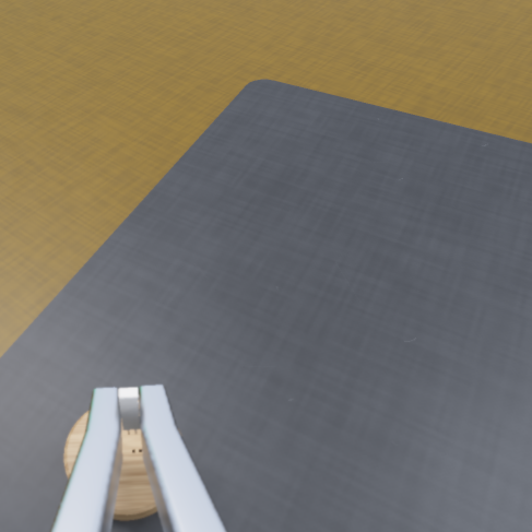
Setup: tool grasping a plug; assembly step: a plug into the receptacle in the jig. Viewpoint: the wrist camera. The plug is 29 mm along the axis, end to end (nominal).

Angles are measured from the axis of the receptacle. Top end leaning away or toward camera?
away
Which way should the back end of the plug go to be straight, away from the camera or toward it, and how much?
Toward the camera, 2 degrees.
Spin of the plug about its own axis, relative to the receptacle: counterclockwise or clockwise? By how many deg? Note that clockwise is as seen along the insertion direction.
Unclear from this view: probably between 4° clockwise and 26° counterclockwise. A closer look or another angle would help.
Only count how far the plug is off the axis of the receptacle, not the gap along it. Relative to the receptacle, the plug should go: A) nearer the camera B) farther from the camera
A
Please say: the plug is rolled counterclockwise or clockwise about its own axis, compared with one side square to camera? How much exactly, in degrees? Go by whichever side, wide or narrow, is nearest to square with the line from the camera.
Hard to tell from this view: probably between 26° clockwise and 5° counterclockwise. A closer look or another angle would help.
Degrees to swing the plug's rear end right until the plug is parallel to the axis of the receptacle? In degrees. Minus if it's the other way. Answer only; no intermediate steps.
1
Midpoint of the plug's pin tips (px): x=132, y=433
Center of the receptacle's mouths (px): x=136, y=450
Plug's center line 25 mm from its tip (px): x=128, y=398
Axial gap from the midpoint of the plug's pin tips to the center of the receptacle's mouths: 9.2 mm
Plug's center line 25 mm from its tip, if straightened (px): x=130, y=399
